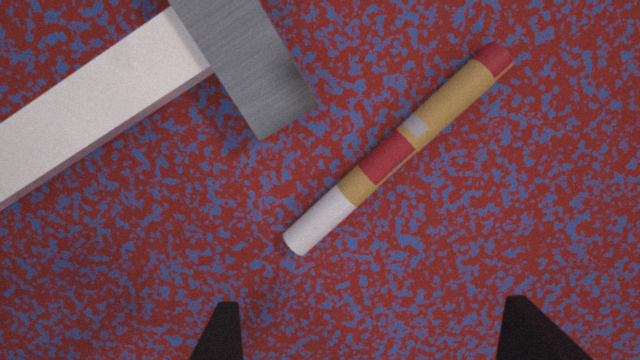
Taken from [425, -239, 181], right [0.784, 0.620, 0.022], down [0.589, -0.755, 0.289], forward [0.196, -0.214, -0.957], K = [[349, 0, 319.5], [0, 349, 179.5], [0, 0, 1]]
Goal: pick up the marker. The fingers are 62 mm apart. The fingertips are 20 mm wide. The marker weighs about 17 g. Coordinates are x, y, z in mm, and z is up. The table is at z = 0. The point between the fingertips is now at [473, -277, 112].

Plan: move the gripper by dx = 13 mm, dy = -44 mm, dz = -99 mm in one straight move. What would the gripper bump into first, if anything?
Nothing

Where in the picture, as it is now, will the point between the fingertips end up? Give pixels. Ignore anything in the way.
[306, 270]
